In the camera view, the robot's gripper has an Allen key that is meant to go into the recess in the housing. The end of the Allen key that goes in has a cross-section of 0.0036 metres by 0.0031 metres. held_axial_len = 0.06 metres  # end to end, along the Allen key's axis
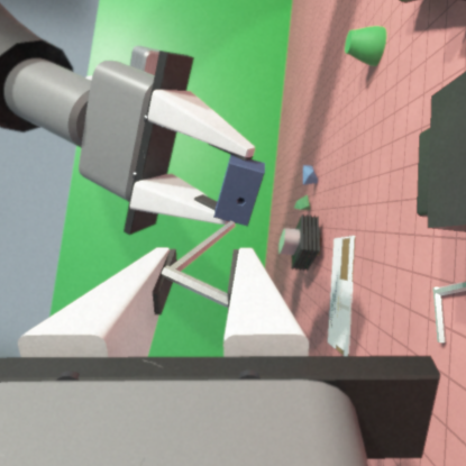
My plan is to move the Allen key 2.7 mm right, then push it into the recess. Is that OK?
No. Swing the Allen key's back end 16° right and 9° away from the camera, pivoting on its tip. Turn it 2° counterclockwise, as seen from its back end. Then make that move, and guide it straight in.
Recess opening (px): (241, 201)
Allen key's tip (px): (231, 224)
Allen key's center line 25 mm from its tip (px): (210, 241)
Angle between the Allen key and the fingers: 19°
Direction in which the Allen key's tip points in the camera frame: [0.22, -0.15, 0.96]
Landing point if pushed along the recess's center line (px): (235, 199)
